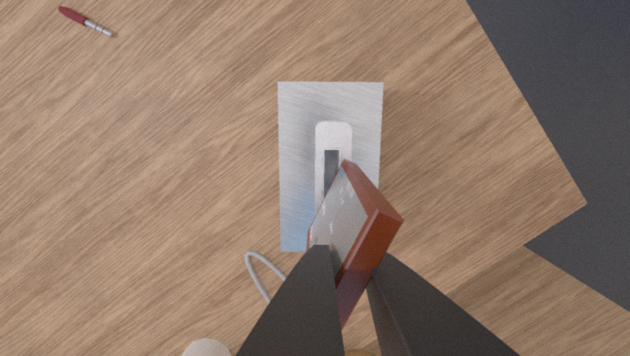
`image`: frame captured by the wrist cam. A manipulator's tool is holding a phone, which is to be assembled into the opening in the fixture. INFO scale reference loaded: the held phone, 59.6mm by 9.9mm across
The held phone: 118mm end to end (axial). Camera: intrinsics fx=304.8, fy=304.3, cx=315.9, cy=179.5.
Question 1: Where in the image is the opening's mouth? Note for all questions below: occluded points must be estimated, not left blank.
(331, 190)

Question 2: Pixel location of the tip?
(331, 198)

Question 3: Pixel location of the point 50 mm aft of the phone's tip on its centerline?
(336, 222)

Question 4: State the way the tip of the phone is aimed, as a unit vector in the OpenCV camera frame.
[0.00, -0.20, 0.98]

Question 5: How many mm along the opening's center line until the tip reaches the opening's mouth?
Unclear when looking along the axis: probably 0 to 9 mm. A side view would help.

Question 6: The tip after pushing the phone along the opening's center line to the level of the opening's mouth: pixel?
(331, 196)

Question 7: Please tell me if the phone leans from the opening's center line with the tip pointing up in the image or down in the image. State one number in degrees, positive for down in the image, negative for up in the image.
0

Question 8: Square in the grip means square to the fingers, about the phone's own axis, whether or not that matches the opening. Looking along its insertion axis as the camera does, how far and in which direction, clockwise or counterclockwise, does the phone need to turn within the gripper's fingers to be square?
It needs to turn 25° counterclockwise in the fingers.

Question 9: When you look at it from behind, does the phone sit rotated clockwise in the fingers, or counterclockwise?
clockwise

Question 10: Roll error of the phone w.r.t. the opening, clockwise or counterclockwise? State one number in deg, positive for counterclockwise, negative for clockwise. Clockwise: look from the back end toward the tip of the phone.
-25

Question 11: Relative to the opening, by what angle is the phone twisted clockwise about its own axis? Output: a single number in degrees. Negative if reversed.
25

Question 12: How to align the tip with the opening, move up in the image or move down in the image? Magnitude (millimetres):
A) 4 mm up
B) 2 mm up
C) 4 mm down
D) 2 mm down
A

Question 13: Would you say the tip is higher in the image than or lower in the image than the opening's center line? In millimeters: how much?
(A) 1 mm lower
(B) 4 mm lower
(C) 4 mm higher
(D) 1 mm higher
B
